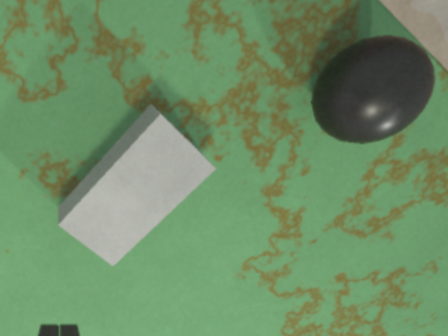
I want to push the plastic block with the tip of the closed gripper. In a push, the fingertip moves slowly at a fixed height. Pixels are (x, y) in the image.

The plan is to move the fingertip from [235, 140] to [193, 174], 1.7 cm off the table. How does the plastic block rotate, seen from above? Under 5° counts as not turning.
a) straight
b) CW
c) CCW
b
